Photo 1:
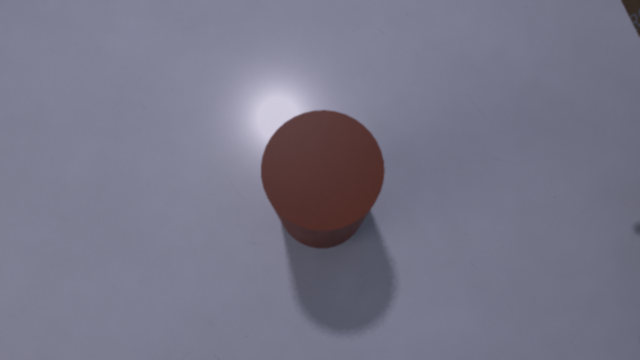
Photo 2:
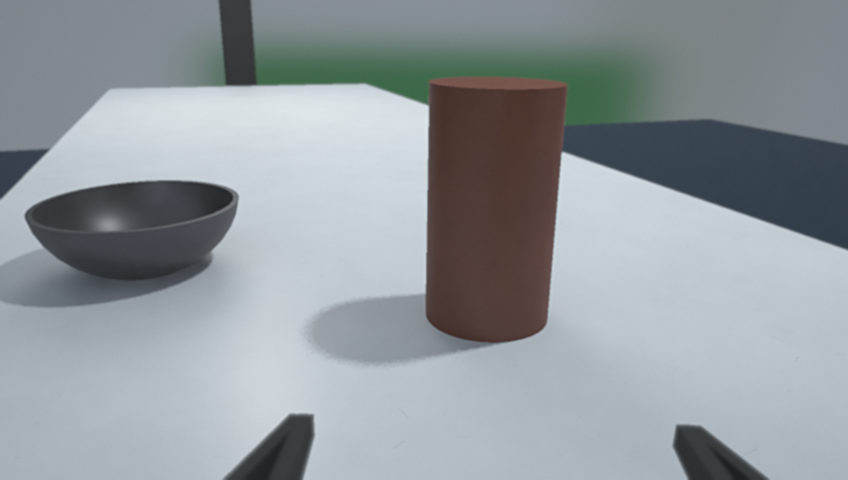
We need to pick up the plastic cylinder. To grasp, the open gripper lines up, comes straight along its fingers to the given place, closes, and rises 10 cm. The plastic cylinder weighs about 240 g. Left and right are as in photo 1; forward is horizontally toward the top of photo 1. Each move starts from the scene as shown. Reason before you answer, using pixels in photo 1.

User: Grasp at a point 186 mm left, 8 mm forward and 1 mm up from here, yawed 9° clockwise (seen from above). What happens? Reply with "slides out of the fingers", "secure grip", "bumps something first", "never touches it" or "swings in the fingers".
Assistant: Open fingertips: (295, 268) and (319, 157)
Their height above the table: 64 mm
Way in: a finger hits the plastic cylinder at (370, 166).
Answer: bumps something first

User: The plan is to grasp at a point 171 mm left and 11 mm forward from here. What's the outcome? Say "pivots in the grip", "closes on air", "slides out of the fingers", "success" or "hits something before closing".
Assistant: Open fingertips: (331, 263) and (337, 150)
Their height above the table: 63 mm
Way in: a finger hits the plastic cylinder at (359, 150).
Answer: hits something before closing
